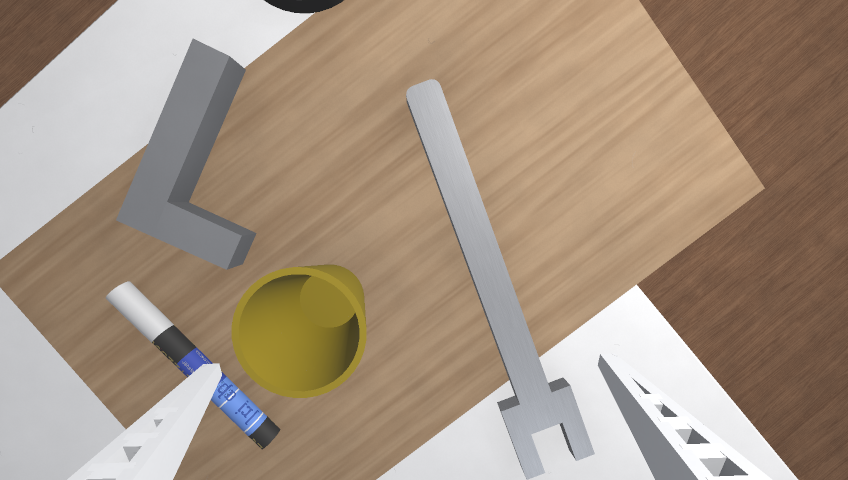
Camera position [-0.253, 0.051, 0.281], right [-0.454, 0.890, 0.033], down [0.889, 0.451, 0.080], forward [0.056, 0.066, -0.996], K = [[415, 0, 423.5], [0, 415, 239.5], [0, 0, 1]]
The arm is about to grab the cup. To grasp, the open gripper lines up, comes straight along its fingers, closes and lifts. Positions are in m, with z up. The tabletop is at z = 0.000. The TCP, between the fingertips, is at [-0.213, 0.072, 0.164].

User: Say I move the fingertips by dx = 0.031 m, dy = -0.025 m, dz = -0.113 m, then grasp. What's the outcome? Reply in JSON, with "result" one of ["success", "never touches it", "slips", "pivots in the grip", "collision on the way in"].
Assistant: {"result": "success"}

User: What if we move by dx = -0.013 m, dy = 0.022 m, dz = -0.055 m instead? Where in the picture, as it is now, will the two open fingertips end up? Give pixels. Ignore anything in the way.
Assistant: [342, 313] and [599, 307]

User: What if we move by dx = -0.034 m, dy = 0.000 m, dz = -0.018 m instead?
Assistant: [290, 256] and [622, 251]

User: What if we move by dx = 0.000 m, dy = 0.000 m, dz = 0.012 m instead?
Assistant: [199, 387] and [619, 376]

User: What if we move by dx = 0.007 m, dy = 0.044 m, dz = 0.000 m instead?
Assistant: [350, 455] and [715, 443]
